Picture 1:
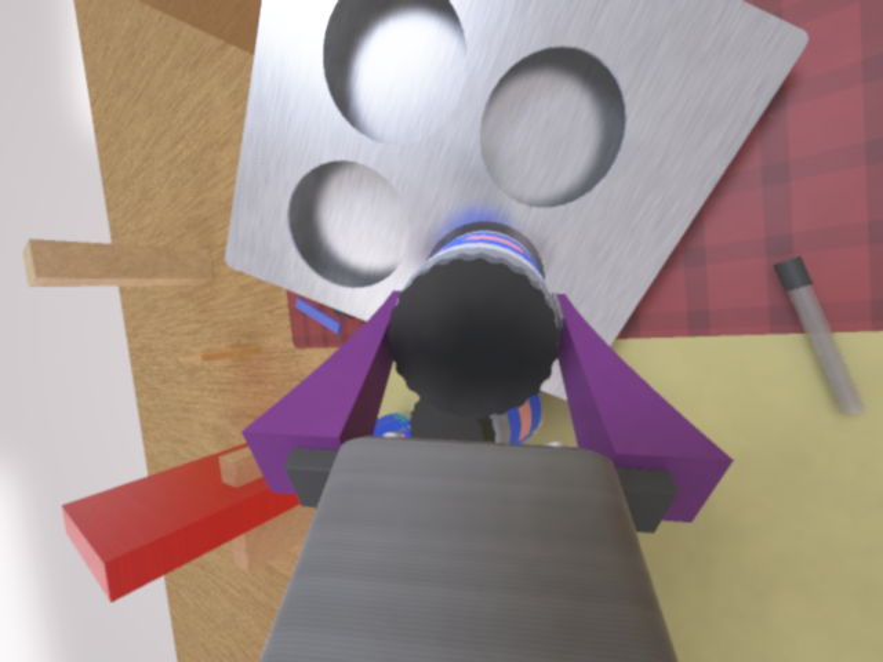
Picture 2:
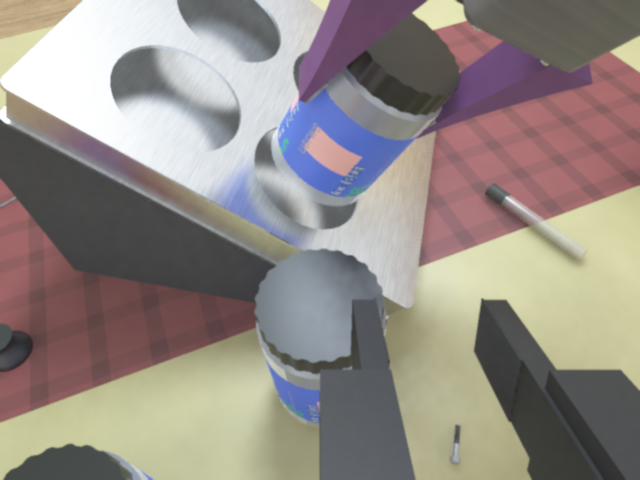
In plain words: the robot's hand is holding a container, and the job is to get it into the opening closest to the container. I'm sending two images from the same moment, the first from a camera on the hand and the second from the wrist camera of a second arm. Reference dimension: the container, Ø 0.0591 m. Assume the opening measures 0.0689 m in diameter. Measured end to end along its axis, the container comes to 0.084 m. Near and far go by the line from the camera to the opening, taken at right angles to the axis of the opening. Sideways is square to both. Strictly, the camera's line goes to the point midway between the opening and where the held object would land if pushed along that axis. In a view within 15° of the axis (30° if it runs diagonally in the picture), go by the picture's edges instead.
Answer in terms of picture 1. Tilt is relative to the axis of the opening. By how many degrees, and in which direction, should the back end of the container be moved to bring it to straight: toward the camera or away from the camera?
4°, away from the camera

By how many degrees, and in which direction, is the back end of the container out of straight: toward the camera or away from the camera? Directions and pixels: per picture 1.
4°, toward the camera

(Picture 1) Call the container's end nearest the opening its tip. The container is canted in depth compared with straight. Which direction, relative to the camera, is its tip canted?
Away from the camera

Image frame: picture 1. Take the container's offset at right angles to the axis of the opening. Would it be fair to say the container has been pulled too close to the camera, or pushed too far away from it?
pulled

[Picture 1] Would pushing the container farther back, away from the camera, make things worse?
No

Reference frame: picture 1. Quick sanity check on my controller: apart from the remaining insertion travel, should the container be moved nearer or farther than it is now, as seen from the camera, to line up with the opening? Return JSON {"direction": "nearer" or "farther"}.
{"direction": "farther"}

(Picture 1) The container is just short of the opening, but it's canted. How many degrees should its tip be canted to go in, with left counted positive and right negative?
+3°

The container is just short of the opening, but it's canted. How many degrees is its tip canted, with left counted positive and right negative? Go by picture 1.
-3°
